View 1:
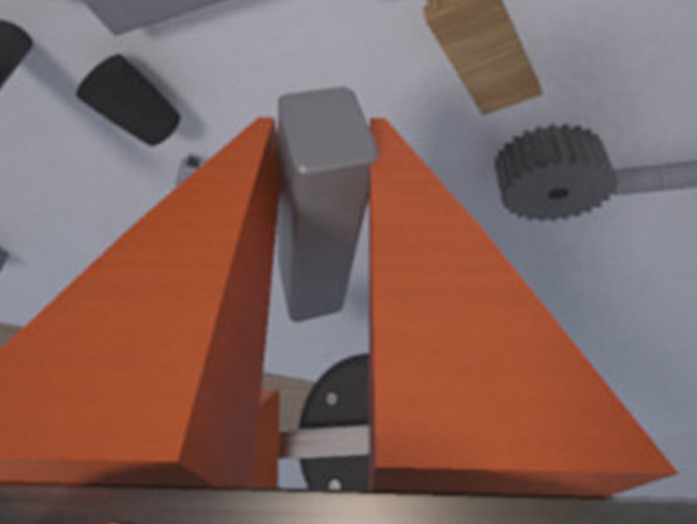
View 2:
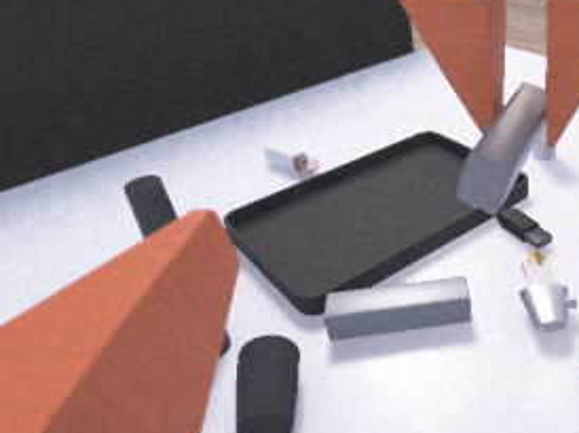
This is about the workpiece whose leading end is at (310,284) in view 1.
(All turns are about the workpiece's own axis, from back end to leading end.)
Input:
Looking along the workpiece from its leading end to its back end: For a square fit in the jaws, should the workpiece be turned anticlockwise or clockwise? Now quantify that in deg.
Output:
anticlockwise, 17.6°
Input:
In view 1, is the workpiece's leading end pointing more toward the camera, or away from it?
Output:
away
